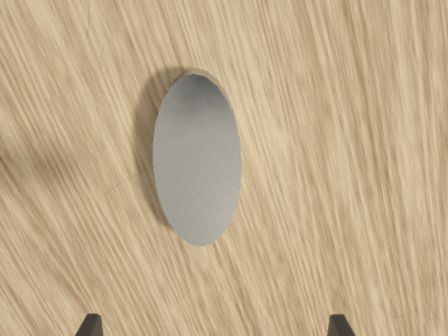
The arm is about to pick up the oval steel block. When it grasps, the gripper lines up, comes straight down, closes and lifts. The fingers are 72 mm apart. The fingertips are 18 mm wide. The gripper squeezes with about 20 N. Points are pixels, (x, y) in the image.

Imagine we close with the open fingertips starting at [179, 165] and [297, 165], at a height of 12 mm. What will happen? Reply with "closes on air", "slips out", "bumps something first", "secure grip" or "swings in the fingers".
bumps something first
